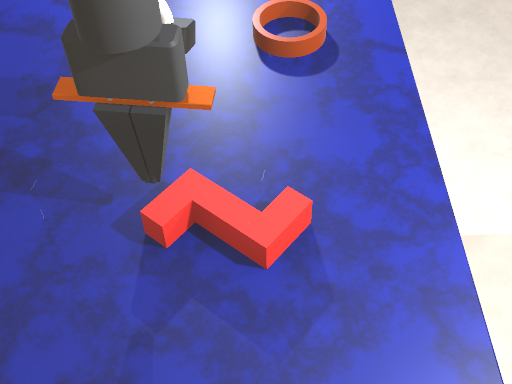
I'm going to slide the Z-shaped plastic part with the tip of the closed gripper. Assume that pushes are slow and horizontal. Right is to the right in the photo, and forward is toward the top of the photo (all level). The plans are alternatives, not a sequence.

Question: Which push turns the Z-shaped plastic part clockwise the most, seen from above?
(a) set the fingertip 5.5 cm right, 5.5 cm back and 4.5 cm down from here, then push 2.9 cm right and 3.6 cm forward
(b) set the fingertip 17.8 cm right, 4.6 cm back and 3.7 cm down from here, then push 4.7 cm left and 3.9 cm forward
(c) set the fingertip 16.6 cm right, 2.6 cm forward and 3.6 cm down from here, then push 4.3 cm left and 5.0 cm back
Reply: (c)

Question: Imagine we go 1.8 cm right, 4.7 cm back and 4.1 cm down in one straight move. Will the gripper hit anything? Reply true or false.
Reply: true

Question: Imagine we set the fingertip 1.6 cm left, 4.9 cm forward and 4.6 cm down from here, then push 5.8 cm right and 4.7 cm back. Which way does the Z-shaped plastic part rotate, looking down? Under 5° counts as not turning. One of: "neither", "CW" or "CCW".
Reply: neither
